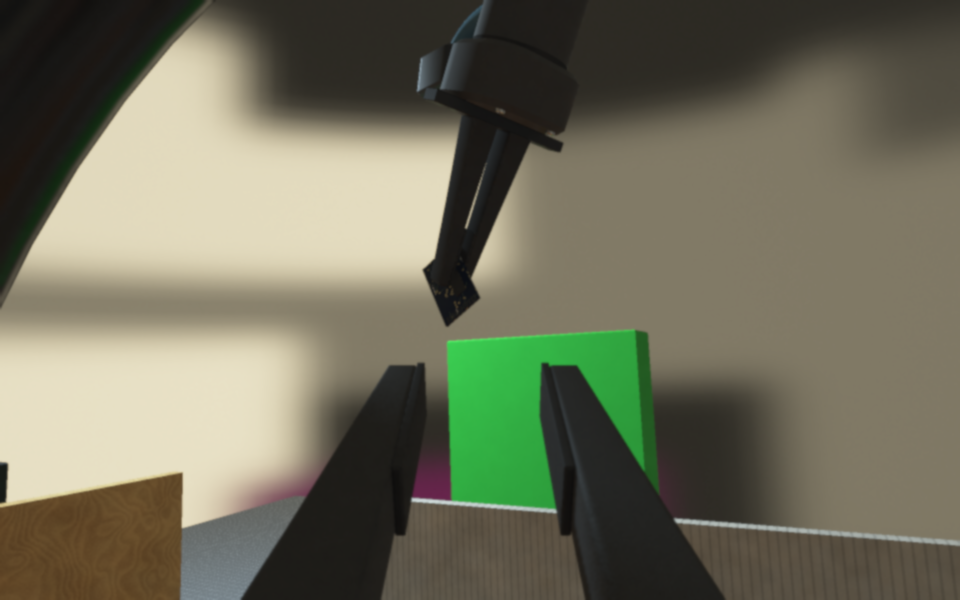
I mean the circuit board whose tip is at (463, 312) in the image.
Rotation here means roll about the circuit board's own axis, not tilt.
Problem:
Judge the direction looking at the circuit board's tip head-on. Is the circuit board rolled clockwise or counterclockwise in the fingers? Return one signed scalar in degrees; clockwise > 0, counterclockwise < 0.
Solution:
+15
